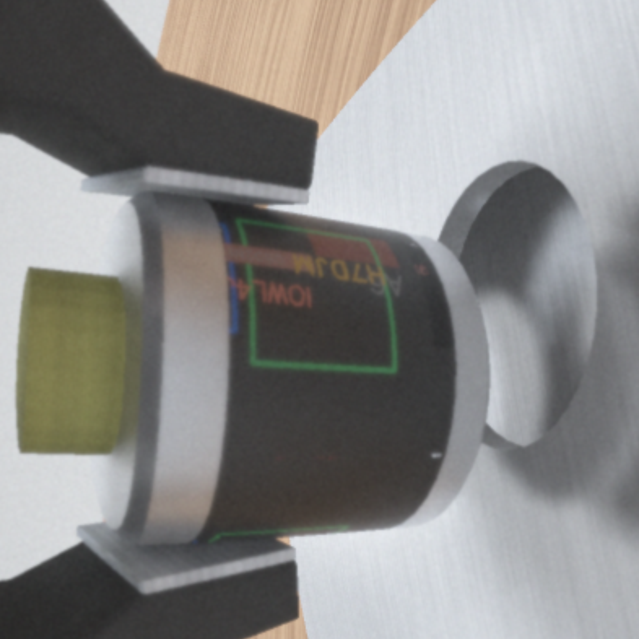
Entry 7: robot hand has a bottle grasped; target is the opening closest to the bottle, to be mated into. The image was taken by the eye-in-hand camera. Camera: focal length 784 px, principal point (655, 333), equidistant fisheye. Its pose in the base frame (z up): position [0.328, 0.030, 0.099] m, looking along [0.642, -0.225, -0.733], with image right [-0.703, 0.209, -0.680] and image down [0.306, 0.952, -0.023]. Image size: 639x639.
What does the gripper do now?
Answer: Swing the bottle's rear end 3 degrees toward the bottom of the picture and 3 degrees away from the viewer, pivoting on its leading end. Move the bottle 12.4 mm toward the top of the picture and 6.1 mm toward the viewer. Then slide it straight in.

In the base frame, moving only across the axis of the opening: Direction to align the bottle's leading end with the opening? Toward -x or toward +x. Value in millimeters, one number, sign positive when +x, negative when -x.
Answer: -9.6

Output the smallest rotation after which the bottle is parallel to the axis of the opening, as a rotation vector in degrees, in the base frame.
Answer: [-2, 3, 0]

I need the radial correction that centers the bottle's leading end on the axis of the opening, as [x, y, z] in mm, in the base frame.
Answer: [-9.6, -9.9, 0.0]

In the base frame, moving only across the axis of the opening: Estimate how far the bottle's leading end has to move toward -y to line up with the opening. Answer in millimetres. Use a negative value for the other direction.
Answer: 9.9
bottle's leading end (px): (410, 380)
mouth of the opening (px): (498, 304)
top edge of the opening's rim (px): (503, 162)
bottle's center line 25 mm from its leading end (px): (263, 374)
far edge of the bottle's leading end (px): (350, 374)
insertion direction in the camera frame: [0.68, 0.02, 0.73]
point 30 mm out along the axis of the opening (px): (326, 294)
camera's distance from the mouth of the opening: 12.6 cm
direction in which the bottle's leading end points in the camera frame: [0.64, 0.07, 0.76]
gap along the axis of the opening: 12.6 mm
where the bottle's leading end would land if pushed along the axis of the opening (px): (476, 379)
